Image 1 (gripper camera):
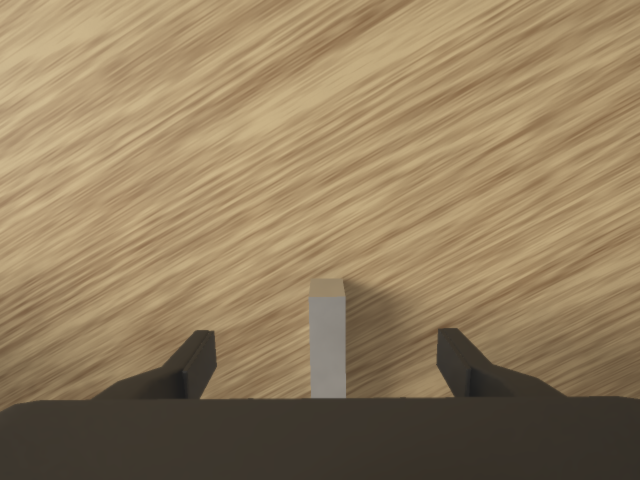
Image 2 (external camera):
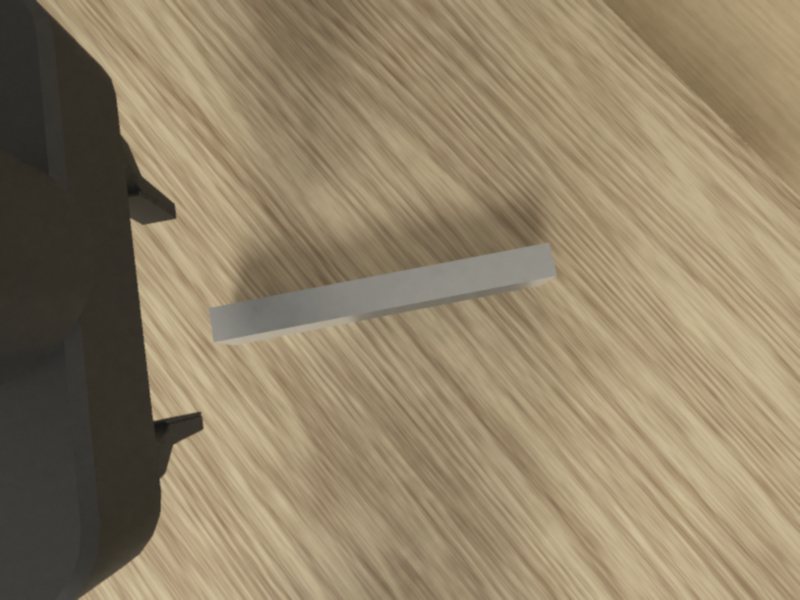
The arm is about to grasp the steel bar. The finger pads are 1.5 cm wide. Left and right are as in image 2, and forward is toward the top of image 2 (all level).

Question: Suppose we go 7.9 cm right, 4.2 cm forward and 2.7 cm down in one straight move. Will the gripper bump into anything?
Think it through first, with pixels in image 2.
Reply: Path of the gripper's tip: (171, 315) to (362, 237)
Height above the table: 8.0 cm to 5.4 cm
Nothing is in the way.
Answer: No.
